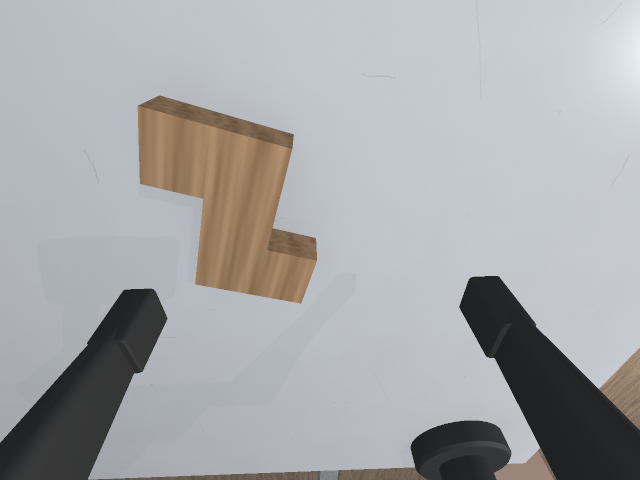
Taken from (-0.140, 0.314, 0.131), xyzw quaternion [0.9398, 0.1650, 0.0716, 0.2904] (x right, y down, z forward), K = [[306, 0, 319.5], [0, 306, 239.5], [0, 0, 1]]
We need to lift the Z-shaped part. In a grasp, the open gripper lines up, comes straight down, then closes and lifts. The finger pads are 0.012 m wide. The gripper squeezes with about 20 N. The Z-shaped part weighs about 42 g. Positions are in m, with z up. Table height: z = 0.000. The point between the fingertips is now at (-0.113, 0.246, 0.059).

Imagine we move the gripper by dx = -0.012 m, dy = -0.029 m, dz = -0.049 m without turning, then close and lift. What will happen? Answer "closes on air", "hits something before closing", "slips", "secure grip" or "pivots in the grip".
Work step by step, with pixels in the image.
Open fingertips: (169, 265) and (368, 258)
Their height above the table: 0.011 m
Way in: clear.
The fingers overlap it by 0.008 m from their tips.
Width at the pads: 0.057 m
Once gripped, the pads press on it about 10° from head-on.
Weight: about 42 g
Center of mass: (240, 214), 0.027 m horizontally from the middle of where it's gripped
The pads can hold that.
Answer: secure grip

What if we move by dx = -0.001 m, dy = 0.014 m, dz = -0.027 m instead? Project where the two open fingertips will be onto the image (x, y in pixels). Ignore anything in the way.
(189, 225) and (451, 217)

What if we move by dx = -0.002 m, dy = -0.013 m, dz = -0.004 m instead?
(158, 319) and (433, 308)

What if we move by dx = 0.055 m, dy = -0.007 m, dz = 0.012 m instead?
(315, 378) and (594, 365)

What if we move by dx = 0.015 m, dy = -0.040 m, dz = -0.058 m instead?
(224, 281) and (400, 275)

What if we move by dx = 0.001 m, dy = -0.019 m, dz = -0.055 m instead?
(203, 248) and (397, 242)

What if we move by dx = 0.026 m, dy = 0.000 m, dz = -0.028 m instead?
(252, 268) and (485, 260)

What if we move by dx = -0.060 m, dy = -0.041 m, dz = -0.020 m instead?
(17, 302) and (263, 293)
